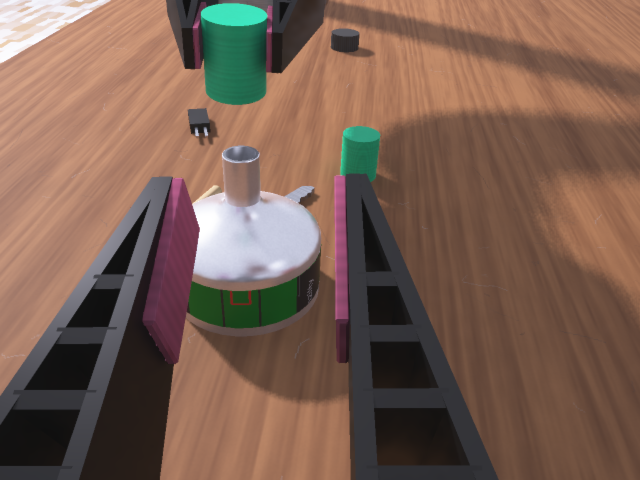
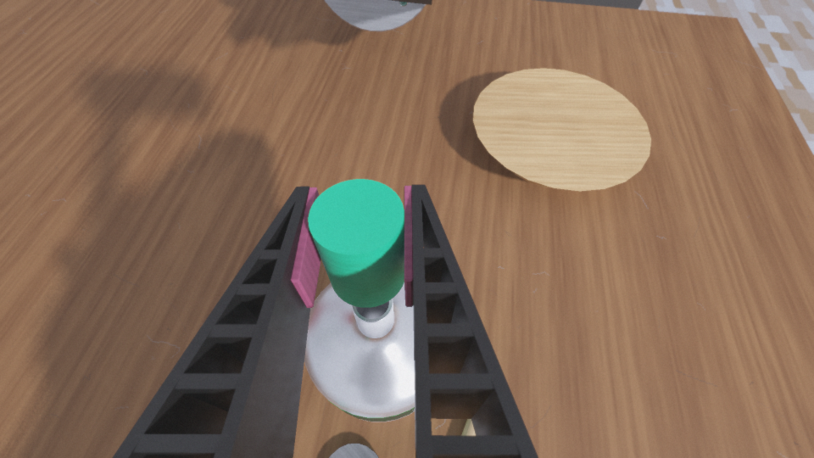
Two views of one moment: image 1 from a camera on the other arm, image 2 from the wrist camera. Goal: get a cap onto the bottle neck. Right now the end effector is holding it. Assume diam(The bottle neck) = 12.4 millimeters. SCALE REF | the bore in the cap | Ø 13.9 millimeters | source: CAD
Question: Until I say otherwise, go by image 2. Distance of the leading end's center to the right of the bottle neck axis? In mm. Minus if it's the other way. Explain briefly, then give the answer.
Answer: Leading end at (368, 272), bottle neck at (372, 302)
Gap along the axis ≈ 21.3 mm
Pushed straight on, it lands at (373, 302)
Its miss has a component of 1.5 px to the right
Scale that way ≈ 3.39 px/mm
Offset = 1.5 / 3.39 = 0.4 mm
=> +0.4

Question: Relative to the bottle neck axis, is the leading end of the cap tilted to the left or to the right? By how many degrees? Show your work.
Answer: Leading end at (368, 272)
20 mm back along its center line: (358, 224)
If it were straight, that would be at (360, 231)
The difference has a component of 1.3 px to the left
At about 5.0 px/mm, that's 1.3 / 5.0 = 0.3 mm
Its tail end leans asin(0.3 / 20) = 1° that way, so its leading end points to the right
=> right, 1°

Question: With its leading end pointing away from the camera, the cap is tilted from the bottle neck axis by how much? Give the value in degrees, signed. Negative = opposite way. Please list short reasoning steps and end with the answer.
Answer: Leading end at (368, 272)
20 mm back along its center line: (358, 224)
If it were straight, that would be at (360, 231)
The difference has a component of 6.9 px further from the camera
At about 4.21 px/mm, that's 6.9 / 4.21 = 1.6 mm
Its tail end leans asin(1.6 / 20) = 5° that way, so its leading end points nearer to the camera
=> -5

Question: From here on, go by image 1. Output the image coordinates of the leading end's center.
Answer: (236, 91)

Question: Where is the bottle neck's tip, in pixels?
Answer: (240, 153)

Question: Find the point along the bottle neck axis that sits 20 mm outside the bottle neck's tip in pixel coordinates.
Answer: (237, 95)

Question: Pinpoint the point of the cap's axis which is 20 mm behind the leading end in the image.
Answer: (234, 26)

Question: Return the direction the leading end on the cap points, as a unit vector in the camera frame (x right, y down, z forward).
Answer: [-0.07, 0.76, 0.64]

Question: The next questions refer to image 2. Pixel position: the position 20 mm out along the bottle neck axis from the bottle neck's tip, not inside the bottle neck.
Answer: (366, 274)

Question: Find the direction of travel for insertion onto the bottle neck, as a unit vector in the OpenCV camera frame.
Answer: [0.00, 0.52, 0.85]

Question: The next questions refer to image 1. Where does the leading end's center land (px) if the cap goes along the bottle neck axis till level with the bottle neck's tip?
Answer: (239, 153)

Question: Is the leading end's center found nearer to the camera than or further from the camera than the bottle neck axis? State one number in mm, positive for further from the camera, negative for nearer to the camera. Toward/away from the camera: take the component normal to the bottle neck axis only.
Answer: +0.3
